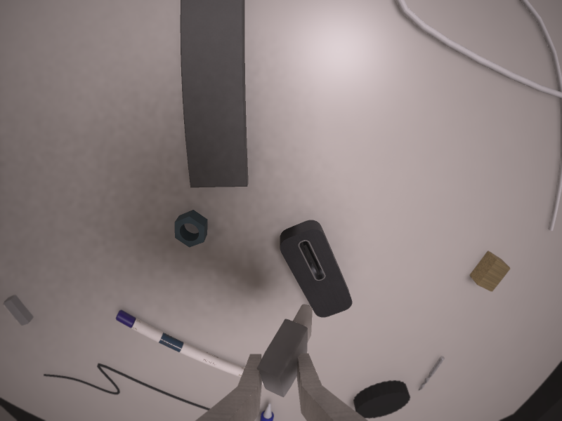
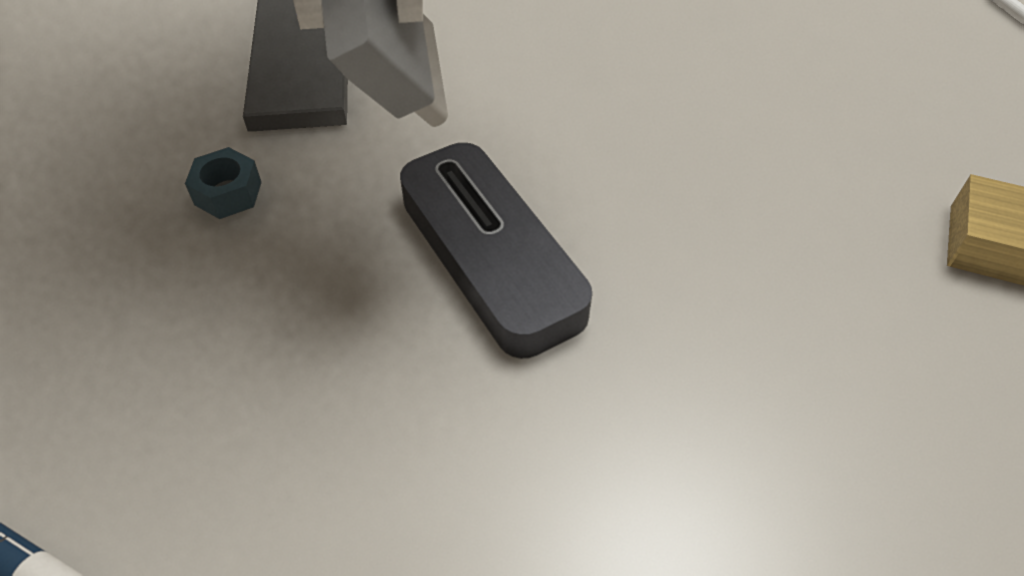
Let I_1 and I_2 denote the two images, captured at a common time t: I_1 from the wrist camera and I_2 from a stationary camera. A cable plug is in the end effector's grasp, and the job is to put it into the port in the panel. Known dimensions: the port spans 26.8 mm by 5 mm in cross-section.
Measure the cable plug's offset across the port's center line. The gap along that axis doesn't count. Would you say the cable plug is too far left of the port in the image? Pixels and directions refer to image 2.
Yes
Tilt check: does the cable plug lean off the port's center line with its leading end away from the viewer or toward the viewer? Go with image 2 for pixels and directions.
away
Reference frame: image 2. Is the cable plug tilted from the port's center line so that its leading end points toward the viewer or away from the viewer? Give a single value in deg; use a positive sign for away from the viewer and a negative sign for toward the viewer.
16.5
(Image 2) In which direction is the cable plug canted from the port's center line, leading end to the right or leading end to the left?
right
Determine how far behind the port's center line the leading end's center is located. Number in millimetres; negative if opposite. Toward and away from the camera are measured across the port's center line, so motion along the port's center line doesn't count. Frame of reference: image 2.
-2.5
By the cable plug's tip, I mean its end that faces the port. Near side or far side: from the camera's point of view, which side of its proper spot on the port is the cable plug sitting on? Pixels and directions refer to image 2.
Near side
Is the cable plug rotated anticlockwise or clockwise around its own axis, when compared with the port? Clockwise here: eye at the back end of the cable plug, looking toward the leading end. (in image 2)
clockwise
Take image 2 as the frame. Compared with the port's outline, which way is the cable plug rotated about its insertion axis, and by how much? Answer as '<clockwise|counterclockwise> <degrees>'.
clockwise 24.3
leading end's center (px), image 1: (306, 321)
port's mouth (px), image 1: (312, 261)
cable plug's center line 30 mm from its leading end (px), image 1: (272, 382)
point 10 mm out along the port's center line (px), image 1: (314, 272)
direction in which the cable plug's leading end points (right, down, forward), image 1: [0.46, -0.58, 0.67]
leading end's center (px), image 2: (431, 73)
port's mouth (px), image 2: (468, 195)
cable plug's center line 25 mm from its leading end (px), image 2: (360, 6)
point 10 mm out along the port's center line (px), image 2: (467, 167)
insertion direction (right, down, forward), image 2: [0.00, 0.60, 0.80]
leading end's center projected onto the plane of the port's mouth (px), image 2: (443, 204)
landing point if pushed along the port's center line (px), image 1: (300, 265)
